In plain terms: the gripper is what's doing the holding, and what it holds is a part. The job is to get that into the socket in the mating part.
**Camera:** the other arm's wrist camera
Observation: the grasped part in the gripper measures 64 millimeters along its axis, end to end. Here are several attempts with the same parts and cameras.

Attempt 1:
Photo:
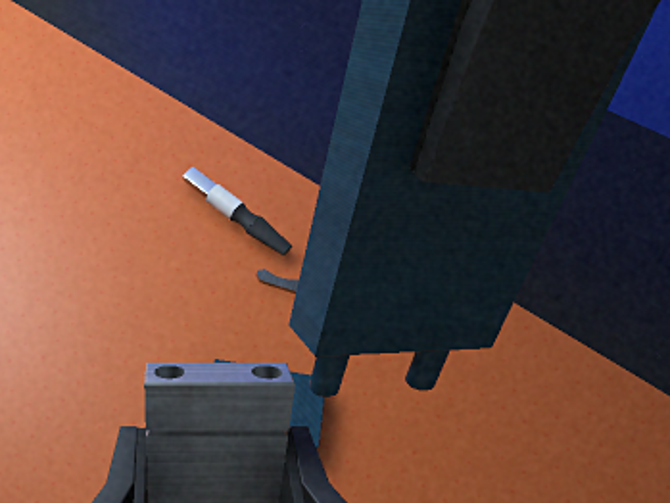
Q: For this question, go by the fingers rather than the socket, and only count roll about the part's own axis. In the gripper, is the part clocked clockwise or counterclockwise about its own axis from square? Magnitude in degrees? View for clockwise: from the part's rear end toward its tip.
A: counterclockwise, 13°
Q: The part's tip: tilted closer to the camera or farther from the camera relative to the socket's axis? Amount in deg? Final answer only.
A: farther, 4°
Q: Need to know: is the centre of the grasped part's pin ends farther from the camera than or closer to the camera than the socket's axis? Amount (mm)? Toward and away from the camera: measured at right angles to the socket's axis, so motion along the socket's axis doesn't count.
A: closer, 5.1 mm
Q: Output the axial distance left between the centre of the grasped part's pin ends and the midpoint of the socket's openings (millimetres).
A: 2.4 mm

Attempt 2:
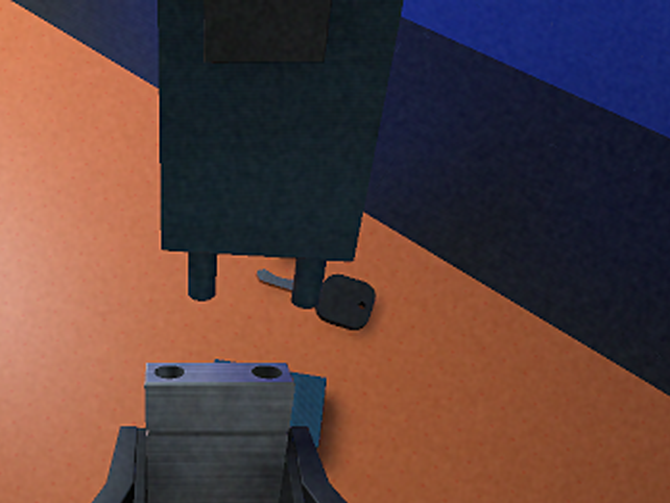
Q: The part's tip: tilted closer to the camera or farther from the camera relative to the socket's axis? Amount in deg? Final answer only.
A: farther, 3°
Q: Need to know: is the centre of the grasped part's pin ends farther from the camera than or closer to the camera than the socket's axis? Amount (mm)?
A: farther, 2.8 mm
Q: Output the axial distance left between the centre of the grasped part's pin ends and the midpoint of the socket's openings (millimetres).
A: 14.5 mm
